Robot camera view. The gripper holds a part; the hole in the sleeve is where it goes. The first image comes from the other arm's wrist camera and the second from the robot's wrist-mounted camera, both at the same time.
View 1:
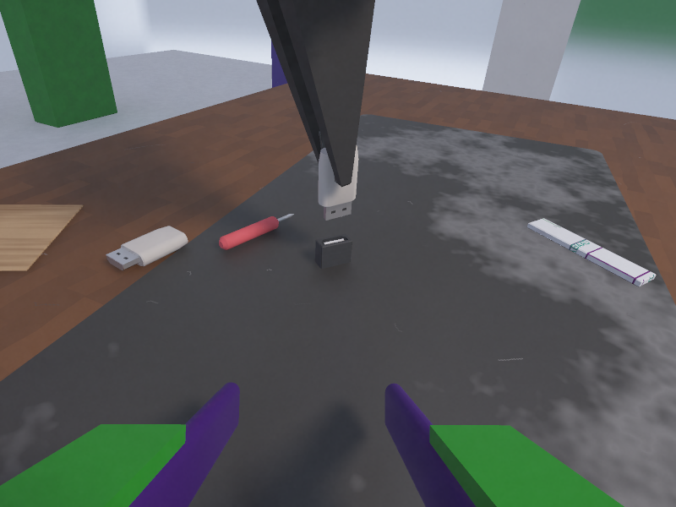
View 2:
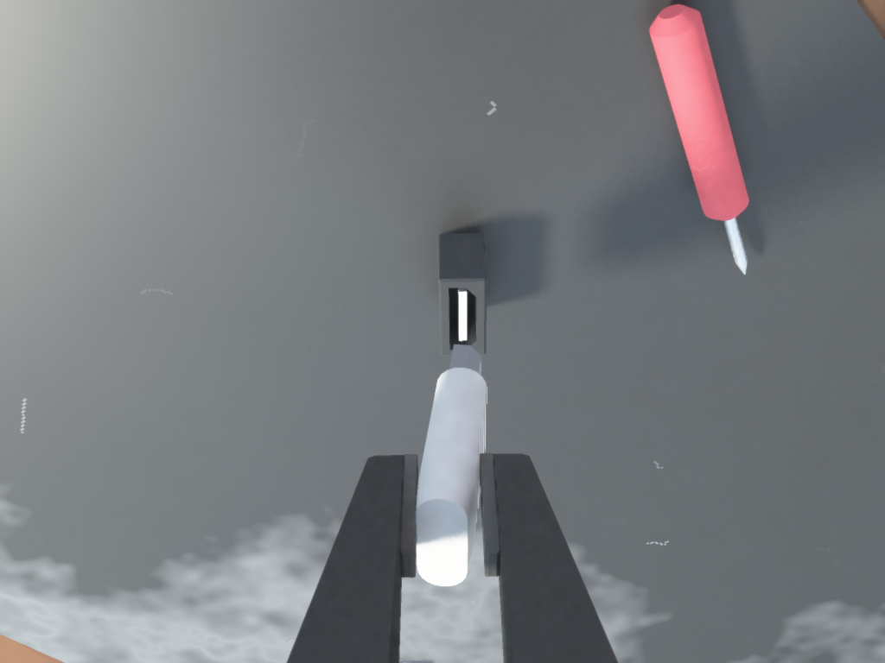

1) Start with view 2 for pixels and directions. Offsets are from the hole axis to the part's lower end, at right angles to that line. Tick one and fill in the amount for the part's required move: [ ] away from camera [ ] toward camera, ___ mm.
Toward camera, 1 mm
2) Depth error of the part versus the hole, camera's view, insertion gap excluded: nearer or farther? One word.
farther
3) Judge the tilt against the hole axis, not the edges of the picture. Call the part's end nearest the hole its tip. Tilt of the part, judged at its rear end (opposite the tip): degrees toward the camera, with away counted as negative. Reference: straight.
5°
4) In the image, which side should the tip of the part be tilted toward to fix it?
Left
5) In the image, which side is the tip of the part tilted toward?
Right
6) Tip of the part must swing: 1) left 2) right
1
